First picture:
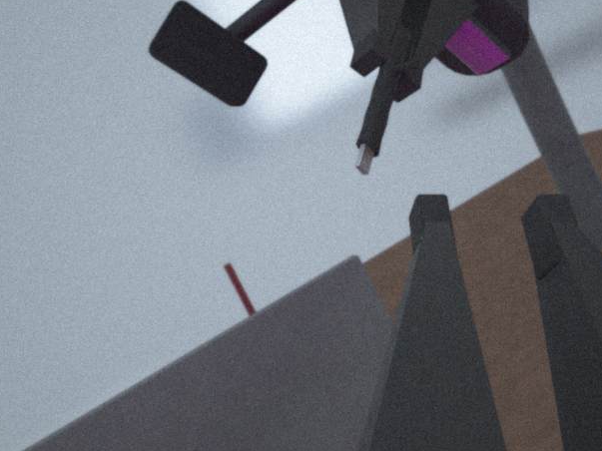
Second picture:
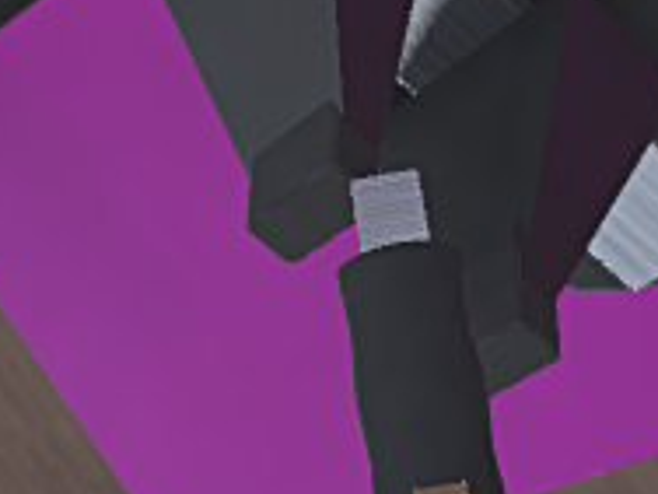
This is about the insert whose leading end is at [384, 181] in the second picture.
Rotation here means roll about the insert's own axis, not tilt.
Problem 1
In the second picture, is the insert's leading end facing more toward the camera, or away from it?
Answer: Away
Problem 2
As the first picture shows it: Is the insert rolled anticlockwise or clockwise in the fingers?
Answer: Clockwise
